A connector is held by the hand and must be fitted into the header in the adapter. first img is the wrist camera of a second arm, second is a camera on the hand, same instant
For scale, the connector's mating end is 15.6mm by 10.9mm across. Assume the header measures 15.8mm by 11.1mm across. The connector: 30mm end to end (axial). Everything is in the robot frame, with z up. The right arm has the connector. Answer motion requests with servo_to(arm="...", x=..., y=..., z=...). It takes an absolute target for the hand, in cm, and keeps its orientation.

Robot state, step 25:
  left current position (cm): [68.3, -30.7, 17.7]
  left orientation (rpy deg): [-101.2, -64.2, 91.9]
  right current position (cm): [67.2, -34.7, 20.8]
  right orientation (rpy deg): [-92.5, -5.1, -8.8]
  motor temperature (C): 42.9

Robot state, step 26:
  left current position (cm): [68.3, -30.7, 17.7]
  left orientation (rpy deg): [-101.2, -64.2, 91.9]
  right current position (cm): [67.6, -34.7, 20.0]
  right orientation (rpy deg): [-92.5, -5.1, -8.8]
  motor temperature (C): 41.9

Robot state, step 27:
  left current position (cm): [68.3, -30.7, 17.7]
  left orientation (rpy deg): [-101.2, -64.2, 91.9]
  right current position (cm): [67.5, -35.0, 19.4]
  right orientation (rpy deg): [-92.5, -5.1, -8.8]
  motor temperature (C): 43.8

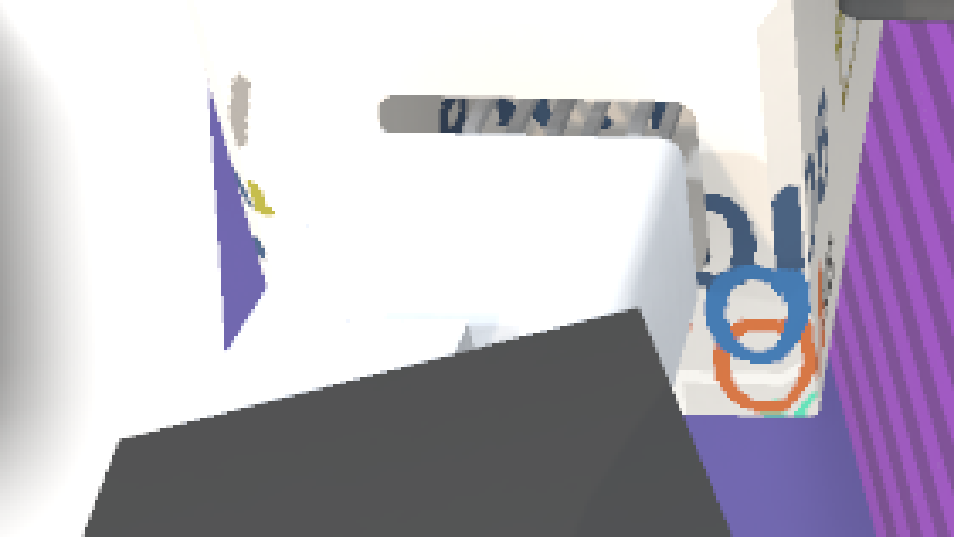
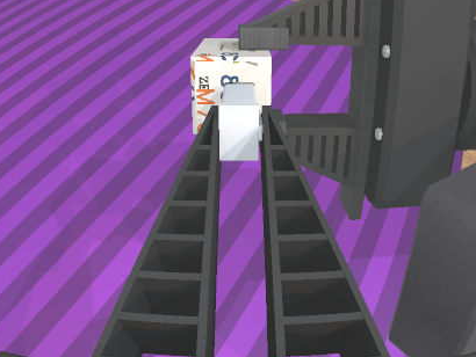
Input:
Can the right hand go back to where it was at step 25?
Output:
servo_to(arm="right", x=67.2, y=-34.7, z=20.8)
